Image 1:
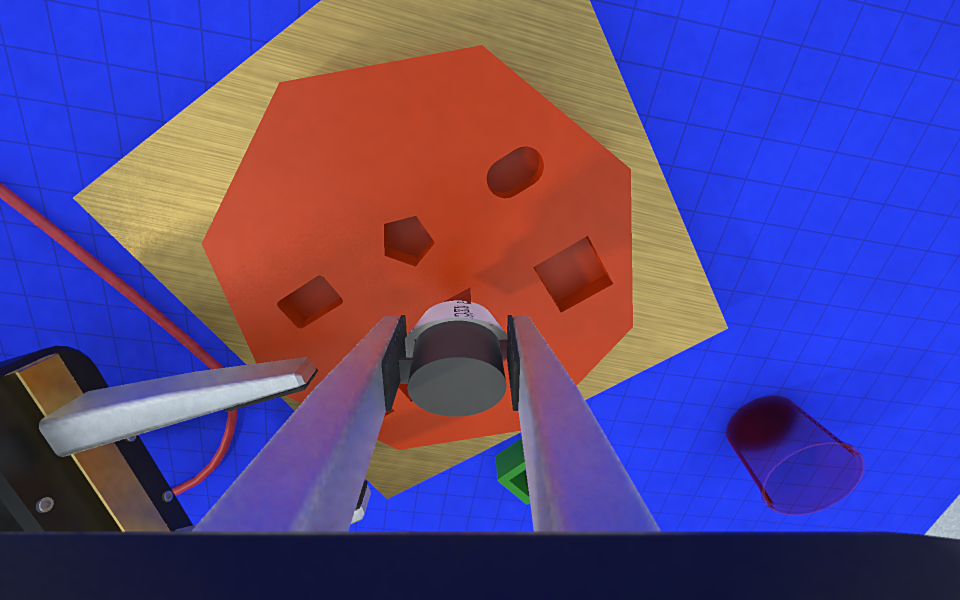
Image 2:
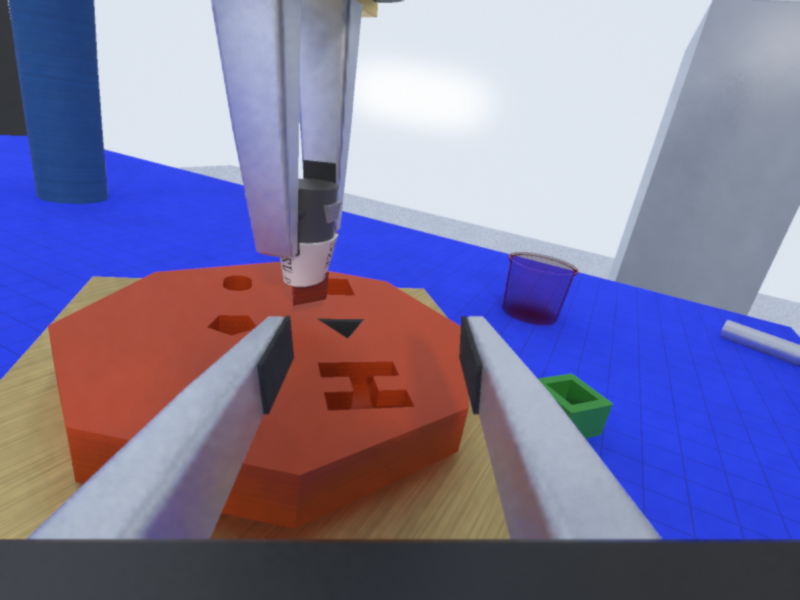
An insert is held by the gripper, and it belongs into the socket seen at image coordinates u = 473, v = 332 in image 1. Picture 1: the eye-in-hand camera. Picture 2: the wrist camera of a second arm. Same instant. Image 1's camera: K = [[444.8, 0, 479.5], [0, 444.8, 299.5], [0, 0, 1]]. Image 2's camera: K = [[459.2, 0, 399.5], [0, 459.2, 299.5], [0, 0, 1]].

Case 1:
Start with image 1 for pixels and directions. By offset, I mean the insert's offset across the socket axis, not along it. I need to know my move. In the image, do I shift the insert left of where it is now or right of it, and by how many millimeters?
Right of it, 6.2 mm
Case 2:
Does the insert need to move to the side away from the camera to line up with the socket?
Yes
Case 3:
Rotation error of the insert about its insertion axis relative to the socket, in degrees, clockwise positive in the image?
+32
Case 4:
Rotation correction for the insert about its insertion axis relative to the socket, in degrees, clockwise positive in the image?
-32
